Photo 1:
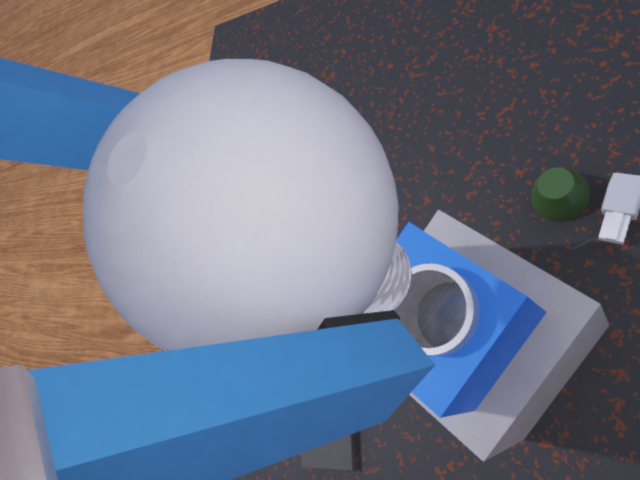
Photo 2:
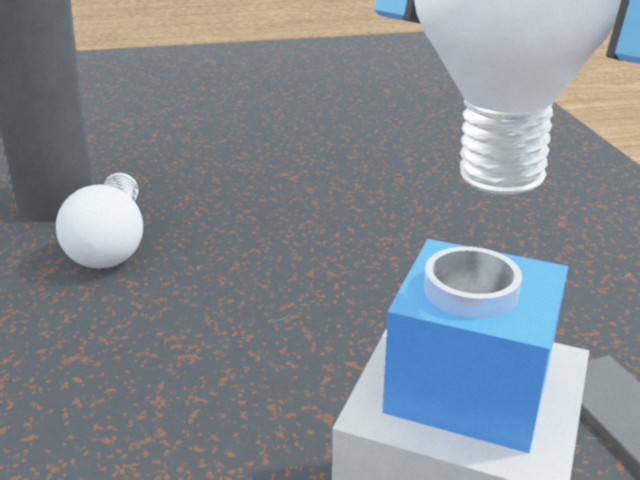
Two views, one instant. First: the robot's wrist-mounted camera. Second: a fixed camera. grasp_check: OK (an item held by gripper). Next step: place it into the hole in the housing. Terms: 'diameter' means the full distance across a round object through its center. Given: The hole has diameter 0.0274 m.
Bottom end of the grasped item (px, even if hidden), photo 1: [371, 276]
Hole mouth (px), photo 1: [427, 308]
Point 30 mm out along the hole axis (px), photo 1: [392, 295]
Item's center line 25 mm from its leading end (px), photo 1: [331, 257]
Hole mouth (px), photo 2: [473, 271]
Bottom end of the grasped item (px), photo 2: [502, 175]
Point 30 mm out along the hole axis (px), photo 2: [482, 191]
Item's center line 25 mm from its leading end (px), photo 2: [508, 99]
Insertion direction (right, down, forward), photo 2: [0.00, 0.87, 0.50]
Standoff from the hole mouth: 37.1 mm
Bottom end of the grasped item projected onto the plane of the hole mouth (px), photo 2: [488, 277]
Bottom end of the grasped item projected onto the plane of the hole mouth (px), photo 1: [417, 295]
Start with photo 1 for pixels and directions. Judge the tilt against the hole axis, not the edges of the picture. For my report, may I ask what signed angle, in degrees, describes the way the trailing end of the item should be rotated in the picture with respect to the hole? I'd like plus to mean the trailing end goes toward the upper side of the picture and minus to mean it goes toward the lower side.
-2°
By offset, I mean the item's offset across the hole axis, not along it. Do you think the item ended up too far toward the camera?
No
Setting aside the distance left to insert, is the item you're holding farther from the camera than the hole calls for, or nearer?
Farther
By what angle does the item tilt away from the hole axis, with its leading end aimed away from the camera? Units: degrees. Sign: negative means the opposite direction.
3
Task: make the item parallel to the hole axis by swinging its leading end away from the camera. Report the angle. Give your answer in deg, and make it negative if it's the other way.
-3
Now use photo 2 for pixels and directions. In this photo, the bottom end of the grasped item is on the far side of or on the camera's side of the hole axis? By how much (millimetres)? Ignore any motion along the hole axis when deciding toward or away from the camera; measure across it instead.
2.5 mm to the camera's side
